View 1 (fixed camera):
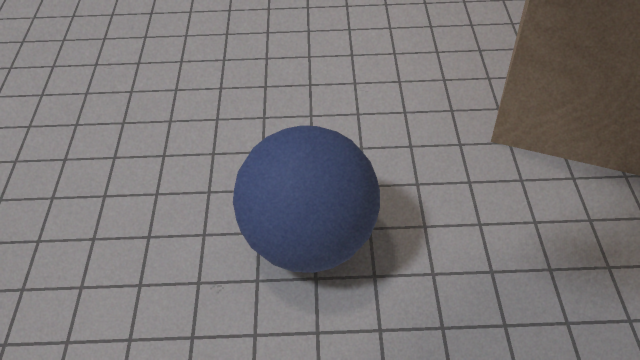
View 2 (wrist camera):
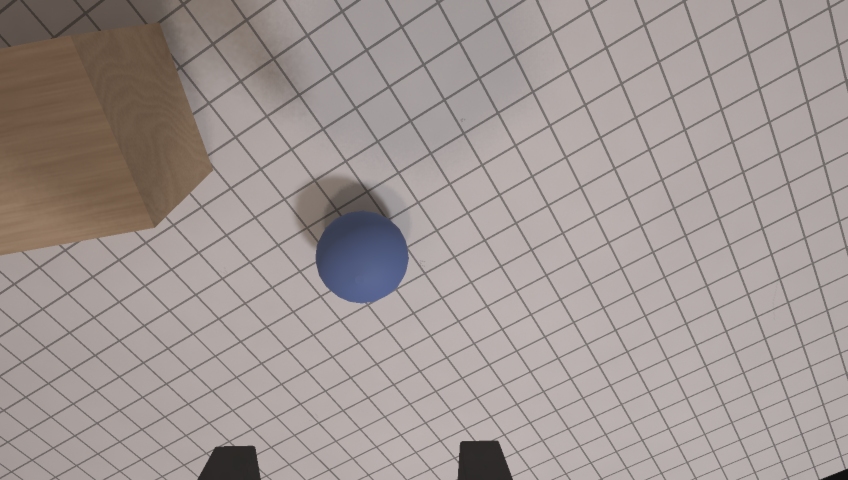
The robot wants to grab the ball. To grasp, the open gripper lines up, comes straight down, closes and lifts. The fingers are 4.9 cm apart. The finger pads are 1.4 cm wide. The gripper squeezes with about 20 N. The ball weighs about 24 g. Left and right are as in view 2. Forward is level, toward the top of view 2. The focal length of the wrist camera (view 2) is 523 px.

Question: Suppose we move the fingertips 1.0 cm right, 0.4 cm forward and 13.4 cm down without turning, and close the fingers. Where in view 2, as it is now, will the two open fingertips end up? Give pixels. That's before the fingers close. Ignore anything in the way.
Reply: [348, 226] and [451, 226]

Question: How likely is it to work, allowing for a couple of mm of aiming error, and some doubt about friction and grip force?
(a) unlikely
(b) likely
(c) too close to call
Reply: a
